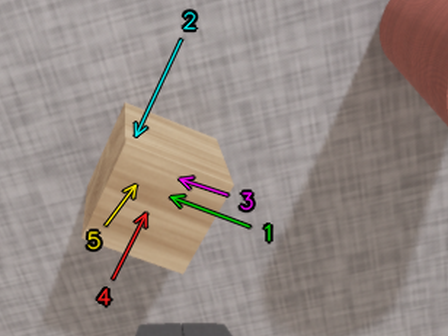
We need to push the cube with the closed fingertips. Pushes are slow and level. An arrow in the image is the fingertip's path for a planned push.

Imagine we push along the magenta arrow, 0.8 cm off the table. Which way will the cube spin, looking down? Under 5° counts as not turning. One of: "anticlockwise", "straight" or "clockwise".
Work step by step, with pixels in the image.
The push goes from (227, 194) to (180, 179).
In the image, it goes mostly left.
The center of mass is at (153, 185). Projected to the push's height, it's at (151, 169).
The push's line passes through the center of mass.
Pushing left, through the center of mass, slides it with almost no turn.
Answer: straight
